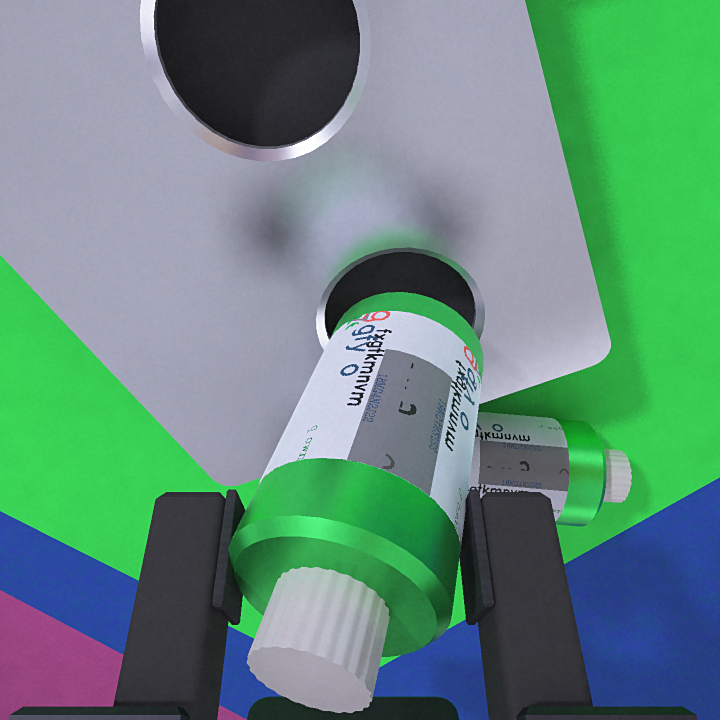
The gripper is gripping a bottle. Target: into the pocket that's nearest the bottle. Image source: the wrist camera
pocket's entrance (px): (400, 324)
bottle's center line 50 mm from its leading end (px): (356, 520)
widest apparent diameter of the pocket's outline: 153 px
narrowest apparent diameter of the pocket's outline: 126 px
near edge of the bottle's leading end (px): (400, 295)
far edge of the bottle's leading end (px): (412, 403)
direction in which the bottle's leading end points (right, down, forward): [0.25, -0.60, 0.76]
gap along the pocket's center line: 10 mm
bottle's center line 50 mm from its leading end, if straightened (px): (429, 525)
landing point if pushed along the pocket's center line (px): (404, 329)

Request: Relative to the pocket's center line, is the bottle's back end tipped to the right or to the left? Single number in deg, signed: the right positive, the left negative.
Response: -15

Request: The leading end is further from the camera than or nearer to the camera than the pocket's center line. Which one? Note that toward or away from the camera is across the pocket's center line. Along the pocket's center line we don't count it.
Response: further
